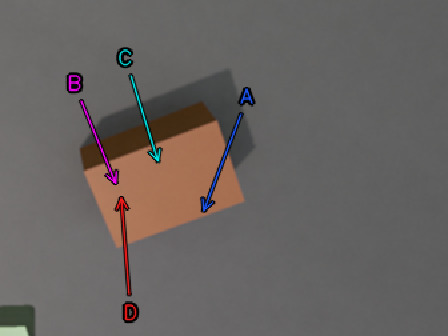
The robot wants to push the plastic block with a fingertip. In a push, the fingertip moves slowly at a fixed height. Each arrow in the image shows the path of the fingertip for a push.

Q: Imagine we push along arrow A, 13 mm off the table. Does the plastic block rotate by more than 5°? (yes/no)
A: yes
